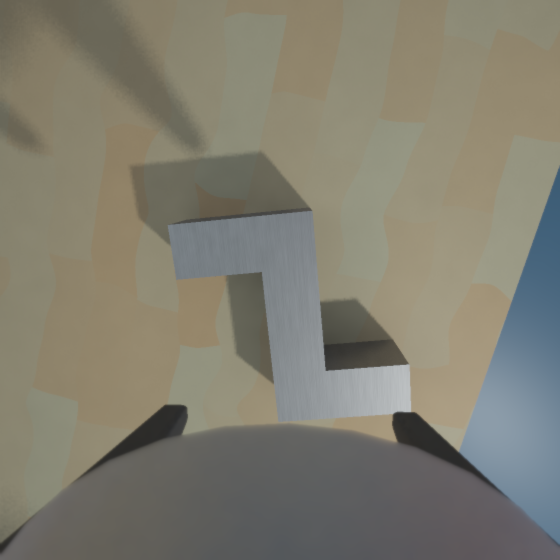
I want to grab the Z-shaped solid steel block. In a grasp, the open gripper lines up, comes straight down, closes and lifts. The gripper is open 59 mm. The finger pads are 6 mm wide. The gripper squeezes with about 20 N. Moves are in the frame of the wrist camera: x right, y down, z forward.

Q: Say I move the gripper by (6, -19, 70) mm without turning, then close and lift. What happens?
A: It's held firmly, and lifts cleanly.
